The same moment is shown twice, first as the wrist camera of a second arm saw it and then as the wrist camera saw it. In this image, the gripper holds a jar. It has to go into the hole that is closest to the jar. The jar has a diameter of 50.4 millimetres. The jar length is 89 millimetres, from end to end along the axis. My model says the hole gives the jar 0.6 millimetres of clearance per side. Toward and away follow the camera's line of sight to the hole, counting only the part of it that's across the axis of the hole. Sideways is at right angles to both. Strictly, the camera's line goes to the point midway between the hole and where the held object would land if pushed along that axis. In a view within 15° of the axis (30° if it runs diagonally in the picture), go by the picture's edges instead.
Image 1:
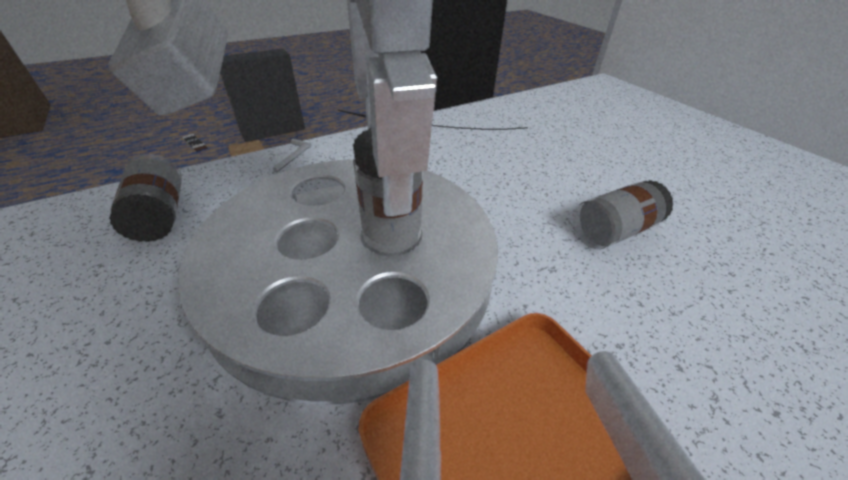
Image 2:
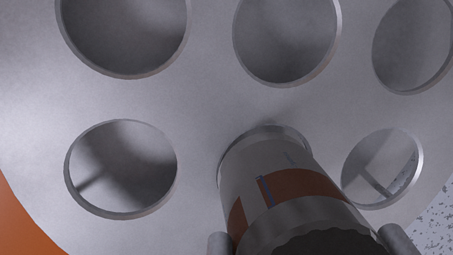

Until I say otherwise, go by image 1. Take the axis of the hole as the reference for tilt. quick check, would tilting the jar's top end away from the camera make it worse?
no
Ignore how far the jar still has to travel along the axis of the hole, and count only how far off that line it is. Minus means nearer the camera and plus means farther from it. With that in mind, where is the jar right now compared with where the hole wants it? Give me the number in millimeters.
-2.0 mm
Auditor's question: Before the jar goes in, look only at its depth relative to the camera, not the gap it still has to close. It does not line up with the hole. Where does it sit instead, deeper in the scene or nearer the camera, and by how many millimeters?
Nearer the camera, 2.0 mm
